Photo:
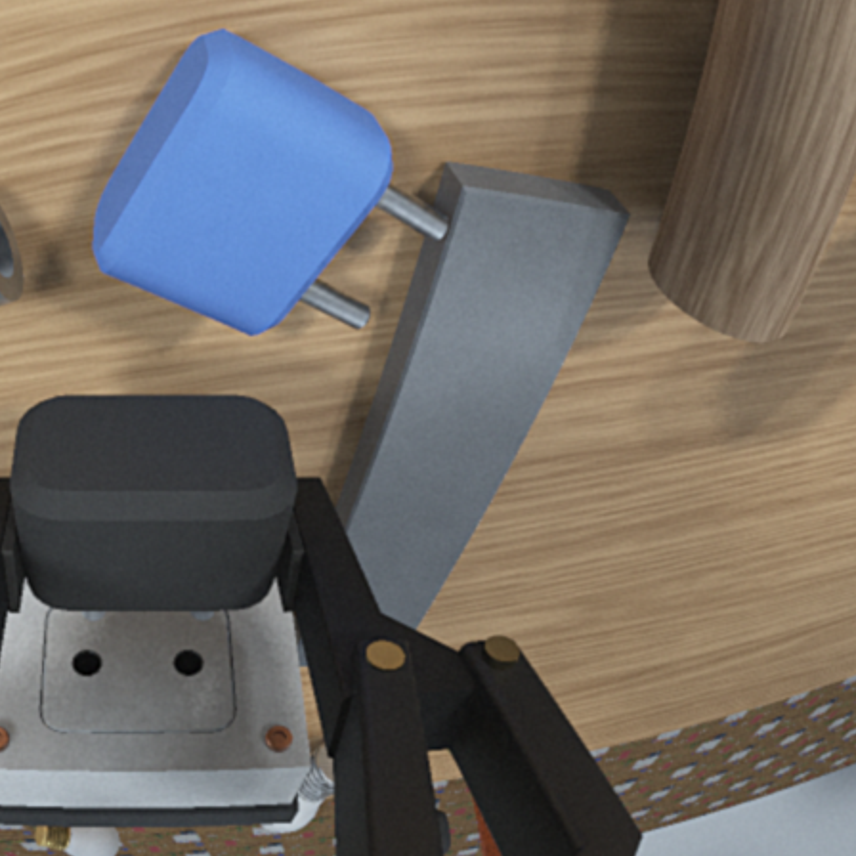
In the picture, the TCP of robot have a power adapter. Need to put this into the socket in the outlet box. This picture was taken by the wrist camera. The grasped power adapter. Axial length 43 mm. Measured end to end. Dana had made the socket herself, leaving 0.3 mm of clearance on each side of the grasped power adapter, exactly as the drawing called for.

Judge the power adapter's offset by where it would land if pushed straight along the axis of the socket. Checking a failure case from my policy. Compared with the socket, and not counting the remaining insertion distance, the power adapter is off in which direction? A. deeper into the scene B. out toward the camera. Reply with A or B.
A

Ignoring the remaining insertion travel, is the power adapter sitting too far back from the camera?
Yes.

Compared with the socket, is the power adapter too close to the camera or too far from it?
Too far

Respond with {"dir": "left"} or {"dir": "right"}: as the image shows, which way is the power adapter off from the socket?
{"dir": "right"}
